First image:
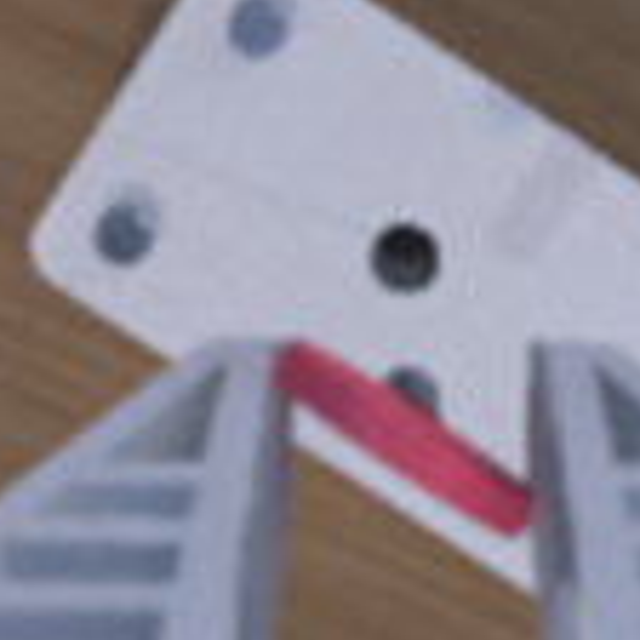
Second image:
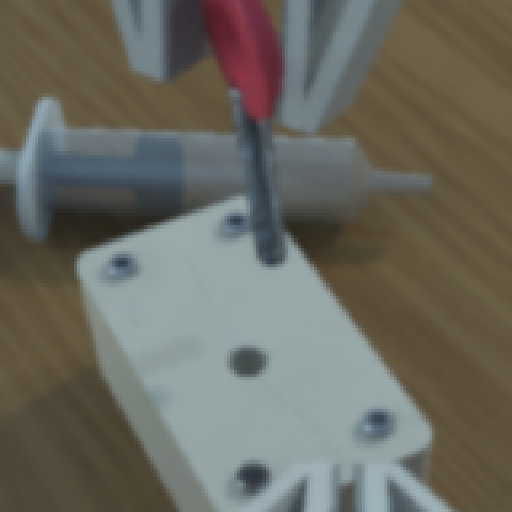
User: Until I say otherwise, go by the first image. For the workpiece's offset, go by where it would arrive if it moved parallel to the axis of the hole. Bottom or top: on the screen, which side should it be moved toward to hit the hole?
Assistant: top

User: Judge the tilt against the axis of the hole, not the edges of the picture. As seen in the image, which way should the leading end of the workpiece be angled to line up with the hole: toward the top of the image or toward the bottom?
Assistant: top

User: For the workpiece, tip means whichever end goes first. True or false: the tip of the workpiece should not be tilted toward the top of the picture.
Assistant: False
